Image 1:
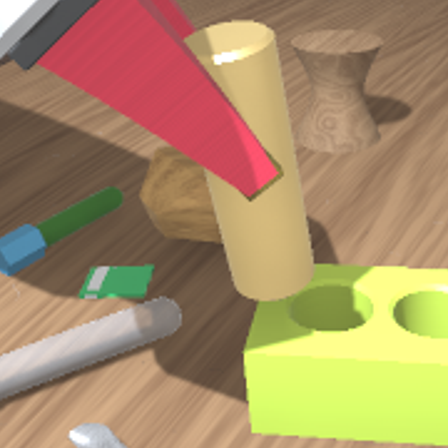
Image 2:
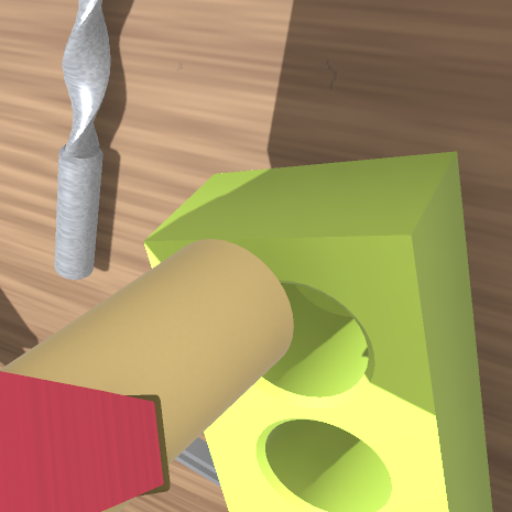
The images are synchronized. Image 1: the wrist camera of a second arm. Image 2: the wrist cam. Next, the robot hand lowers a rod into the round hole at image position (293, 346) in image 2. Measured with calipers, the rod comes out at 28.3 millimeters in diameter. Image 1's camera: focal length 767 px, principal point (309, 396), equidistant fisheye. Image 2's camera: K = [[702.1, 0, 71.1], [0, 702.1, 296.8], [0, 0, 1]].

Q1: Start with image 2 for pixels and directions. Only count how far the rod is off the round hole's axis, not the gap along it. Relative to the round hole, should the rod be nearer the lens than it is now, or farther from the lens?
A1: Farther

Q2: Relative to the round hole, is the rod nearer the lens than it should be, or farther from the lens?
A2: Nearer

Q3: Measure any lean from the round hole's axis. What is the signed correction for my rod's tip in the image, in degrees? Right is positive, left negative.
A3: -9.2°

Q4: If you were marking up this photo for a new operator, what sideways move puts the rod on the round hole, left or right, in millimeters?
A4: Right, 15.1 mm

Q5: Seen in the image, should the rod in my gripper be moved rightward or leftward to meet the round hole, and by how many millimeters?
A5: Rightward, 15.1 mm
